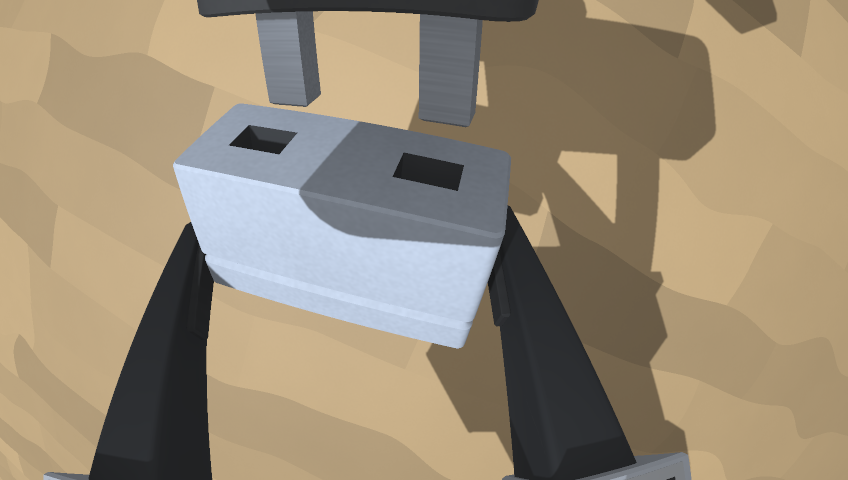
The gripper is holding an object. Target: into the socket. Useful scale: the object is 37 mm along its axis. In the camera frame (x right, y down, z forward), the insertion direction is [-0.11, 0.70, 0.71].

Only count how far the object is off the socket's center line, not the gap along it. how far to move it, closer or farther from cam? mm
closer, 7.0 mm
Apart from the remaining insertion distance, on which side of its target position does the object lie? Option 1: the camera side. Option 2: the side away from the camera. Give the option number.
2
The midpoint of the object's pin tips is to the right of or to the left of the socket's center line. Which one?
right
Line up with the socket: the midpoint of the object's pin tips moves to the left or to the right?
left
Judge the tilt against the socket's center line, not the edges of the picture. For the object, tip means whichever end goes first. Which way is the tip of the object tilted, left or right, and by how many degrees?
Right, 5.1 degrees
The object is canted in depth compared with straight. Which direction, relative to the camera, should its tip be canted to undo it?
Away from the camera
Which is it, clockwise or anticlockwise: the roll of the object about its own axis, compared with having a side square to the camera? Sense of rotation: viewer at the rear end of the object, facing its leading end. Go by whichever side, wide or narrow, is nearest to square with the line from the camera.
clockwise
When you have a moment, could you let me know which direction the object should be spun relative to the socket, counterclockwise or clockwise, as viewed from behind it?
Counterclockwise
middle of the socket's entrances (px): (341, 152)
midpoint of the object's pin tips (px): (366, 108)
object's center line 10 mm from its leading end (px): (362, 35)
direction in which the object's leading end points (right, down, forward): [-0.02, 0.73, 0.68]
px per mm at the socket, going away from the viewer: 4.6
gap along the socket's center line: 2.5 mm
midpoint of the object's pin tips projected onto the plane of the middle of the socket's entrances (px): (365, 124)
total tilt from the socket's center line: 6.1°
